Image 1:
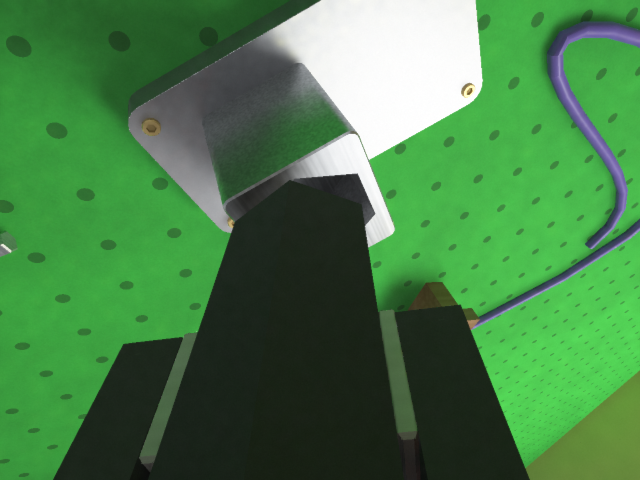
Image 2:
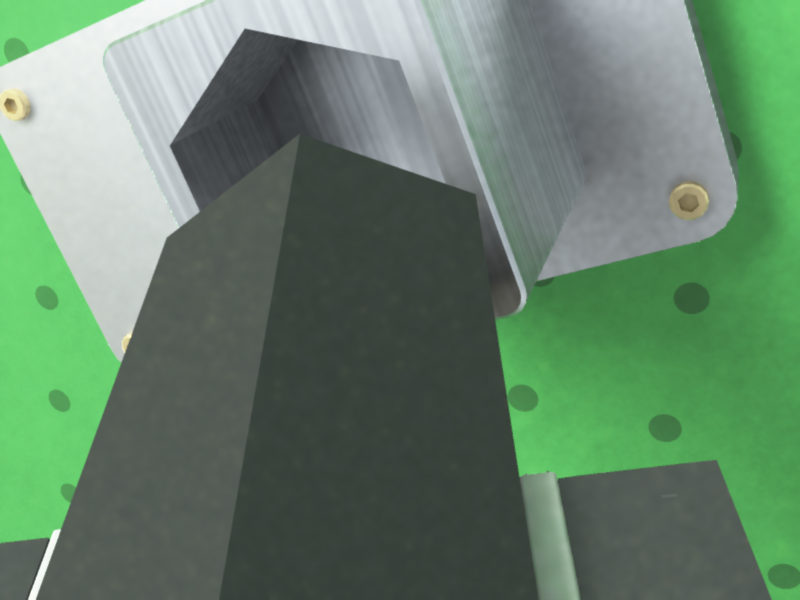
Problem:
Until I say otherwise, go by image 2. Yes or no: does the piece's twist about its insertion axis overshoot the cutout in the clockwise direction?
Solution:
Yes
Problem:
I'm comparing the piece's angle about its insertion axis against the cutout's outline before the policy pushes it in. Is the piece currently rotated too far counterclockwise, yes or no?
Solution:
No.
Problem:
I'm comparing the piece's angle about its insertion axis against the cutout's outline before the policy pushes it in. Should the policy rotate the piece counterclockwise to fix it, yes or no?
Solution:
Yes.
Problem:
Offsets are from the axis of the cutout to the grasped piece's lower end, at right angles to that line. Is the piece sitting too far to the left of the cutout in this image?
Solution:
No
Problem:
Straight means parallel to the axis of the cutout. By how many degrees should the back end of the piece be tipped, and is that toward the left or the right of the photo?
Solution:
18.5°, toward the left.
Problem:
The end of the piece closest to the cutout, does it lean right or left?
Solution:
It leans left.
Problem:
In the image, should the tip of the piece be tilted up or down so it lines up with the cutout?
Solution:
down
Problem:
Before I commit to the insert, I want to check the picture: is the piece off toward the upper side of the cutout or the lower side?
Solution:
It's off toward the lower side in the picture.
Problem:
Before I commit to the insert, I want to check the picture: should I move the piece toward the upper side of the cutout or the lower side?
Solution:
Move it toward the upper side in the picture.
